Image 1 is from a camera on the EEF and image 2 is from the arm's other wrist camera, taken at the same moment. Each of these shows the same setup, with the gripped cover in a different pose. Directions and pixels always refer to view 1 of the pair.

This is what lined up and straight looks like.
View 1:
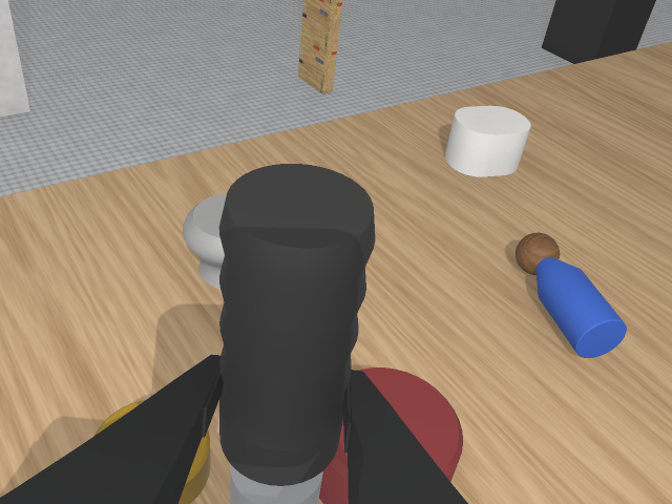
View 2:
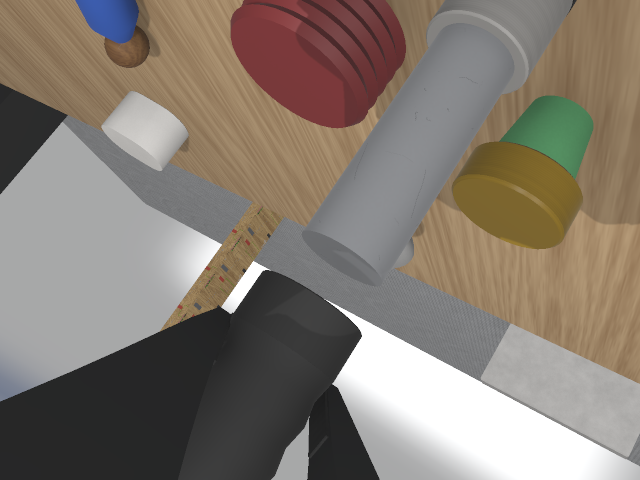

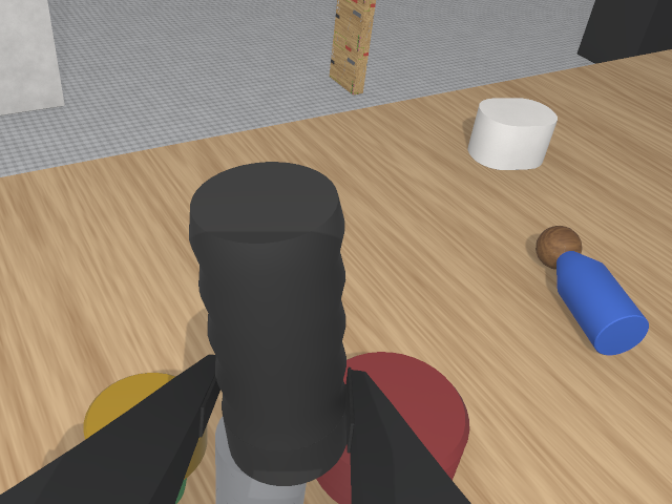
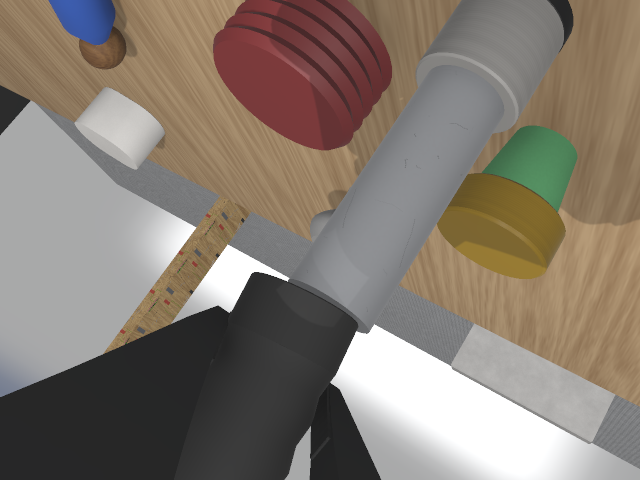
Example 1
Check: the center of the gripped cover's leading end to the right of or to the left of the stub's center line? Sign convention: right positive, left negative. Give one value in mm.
5.3
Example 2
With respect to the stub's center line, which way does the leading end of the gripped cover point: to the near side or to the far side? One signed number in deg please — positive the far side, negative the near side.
-1
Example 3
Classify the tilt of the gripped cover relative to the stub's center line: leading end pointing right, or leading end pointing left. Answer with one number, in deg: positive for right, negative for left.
7
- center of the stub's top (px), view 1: [264, 434]
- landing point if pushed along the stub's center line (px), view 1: [287, 438]

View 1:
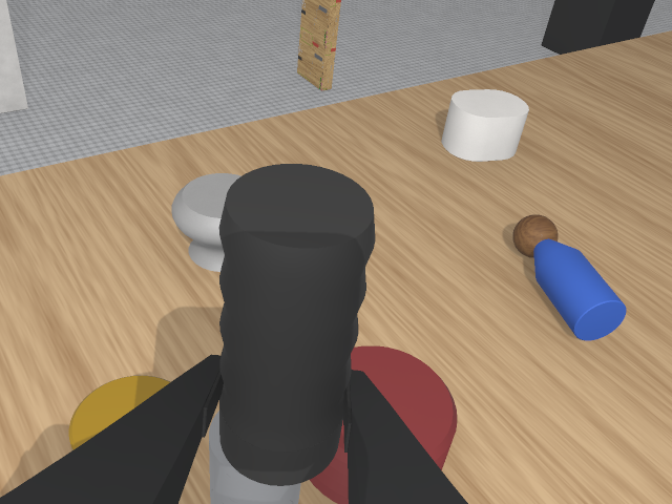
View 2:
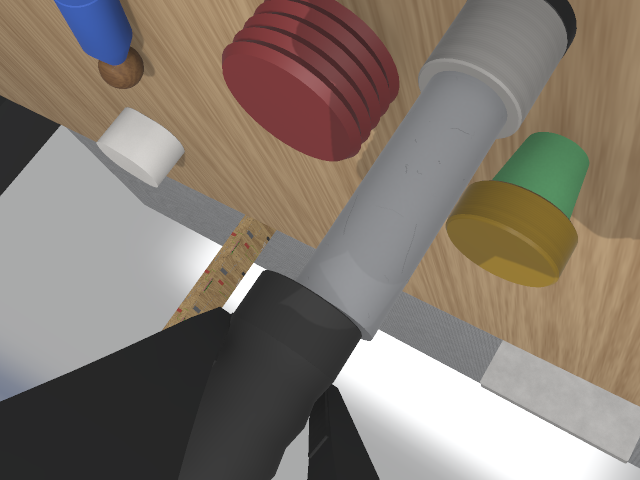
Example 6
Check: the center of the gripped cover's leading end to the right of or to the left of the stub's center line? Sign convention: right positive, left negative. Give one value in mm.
4.8
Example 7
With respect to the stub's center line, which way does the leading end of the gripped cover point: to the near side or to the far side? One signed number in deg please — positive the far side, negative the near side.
0
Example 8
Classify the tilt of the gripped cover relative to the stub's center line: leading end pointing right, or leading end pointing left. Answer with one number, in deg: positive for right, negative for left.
0
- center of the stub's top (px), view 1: [258, 432]
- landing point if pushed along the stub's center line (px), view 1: [280, 434]
